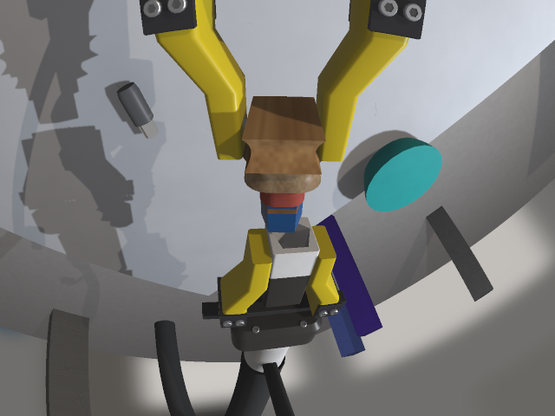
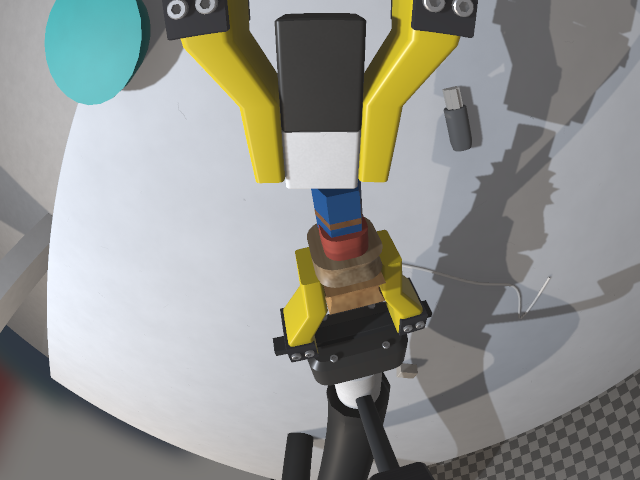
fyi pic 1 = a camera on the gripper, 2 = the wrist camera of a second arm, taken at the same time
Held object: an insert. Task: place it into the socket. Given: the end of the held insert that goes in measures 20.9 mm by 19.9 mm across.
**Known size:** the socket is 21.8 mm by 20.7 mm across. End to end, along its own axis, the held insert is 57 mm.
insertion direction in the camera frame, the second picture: [-0.01, -0.74, -0.67]
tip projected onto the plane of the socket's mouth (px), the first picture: [279, 230]
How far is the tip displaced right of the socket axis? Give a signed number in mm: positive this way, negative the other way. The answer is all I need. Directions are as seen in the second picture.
6.0
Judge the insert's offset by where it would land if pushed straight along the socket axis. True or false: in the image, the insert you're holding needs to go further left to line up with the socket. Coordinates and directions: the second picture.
True
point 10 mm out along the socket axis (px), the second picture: [321, 191]
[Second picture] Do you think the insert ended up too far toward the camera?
No
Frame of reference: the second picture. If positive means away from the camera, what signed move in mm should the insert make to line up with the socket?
-3.3 mm
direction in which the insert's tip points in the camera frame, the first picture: [-0.01, 0.75, 0.67]
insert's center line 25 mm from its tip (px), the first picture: [282, 181]
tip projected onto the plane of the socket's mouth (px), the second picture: [337, 165]
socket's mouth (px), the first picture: [292, 234]
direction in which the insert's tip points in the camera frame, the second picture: [-0.12, -0.73, -0.67]
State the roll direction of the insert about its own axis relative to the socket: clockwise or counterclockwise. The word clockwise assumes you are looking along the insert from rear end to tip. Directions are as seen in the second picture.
clockwise
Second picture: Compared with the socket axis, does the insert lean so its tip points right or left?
left
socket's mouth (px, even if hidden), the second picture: [321, 169]
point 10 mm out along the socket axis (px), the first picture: [295, 220]
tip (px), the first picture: [281, 220]
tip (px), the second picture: [337, 182]
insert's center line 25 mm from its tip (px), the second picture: [342, 229]
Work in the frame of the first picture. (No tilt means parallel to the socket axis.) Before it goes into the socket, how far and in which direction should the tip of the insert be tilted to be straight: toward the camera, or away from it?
2° toward the camera
